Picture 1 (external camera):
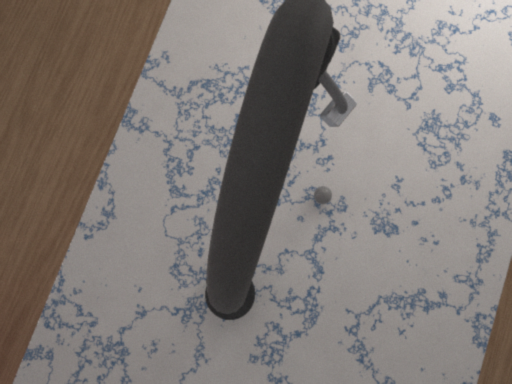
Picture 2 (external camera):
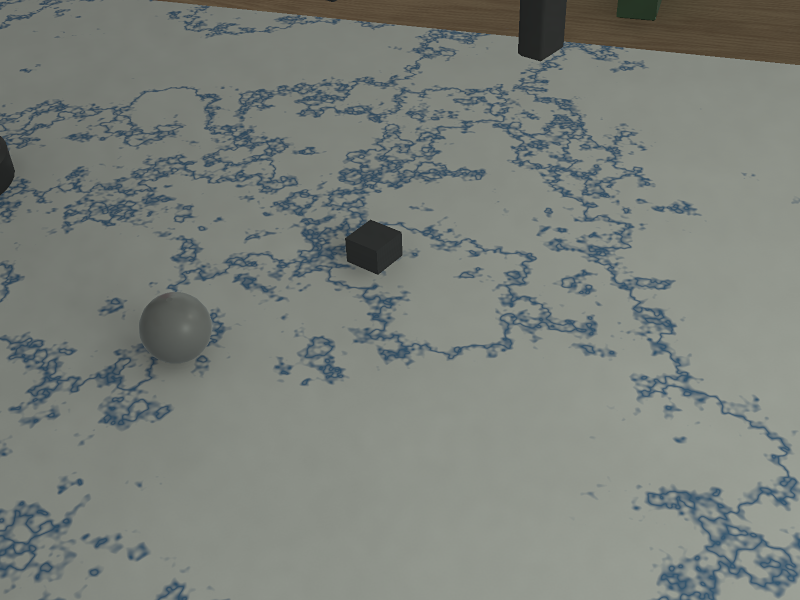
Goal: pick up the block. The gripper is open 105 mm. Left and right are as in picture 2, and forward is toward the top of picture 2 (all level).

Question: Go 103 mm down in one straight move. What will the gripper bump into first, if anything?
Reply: Nothing
